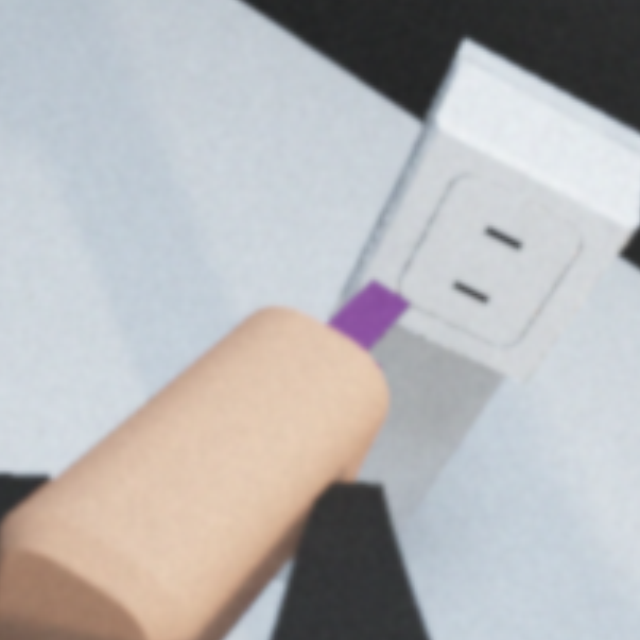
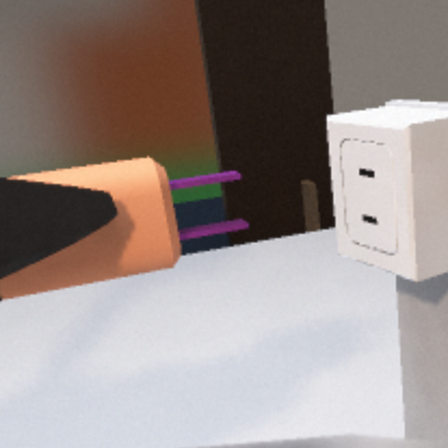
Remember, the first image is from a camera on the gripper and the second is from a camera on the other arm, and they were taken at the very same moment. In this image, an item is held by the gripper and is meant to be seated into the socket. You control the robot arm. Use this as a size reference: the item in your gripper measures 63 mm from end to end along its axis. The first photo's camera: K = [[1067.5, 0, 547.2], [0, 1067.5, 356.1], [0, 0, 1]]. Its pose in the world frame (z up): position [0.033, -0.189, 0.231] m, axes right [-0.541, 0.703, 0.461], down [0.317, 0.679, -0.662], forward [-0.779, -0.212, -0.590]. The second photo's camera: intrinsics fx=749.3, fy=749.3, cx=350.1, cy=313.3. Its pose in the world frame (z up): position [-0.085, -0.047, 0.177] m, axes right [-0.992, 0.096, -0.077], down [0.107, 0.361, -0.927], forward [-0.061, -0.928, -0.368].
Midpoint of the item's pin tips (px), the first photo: (377, 325)
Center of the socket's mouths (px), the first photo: (487, 266)
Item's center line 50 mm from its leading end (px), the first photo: (153, 556)
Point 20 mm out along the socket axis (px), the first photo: (465, 337)
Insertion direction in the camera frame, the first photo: [0.12, -0.61, 0.78]
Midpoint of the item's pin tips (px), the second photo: (242, 199)
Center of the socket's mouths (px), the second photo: (368, 196)
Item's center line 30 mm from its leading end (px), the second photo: (124, 218)
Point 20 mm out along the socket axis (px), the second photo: (305, 211)
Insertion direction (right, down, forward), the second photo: [0.81, -0.27, 0.52]
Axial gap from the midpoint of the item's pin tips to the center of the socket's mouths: 30.6 mm
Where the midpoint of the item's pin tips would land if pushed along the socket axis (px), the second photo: (338, 178)
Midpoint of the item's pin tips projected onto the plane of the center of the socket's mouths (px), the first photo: (422, 214)
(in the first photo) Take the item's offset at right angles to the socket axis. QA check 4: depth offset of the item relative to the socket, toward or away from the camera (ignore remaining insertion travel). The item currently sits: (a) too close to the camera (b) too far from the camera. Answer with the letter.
a
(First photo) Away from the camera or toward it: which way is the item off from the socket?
toward
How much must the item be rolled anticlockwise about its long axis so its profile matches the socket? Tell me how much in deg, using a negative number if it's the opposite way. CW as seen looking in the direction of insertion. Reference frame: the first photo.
-3.4
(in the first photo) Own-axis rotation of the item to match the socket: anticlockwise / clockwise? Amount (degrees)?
Clockwise, 3.4°
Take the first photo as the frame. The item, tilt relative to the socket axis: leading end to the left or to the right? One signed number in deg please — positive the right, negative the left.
13.9
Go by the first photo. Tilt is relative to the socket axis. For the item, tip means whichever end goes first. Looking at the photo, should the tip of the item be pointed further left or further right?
It should be pointed further left.
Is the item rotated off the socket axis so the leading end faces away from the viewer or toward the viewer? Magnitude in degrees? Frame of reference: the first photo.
Away, 1.6°
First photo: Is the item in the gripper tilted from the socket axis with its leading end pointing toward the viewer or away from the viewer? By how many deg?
Away, 1.6°
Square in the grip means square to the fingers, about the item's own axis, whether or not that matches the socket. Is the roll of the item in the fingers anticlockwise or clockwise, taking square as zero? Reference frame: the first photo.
Clockwise
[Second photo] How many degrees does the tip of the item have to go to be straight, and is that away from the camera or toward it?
13.7°, away from the camera
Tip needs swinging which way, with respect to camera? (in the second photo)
Away from the camera.
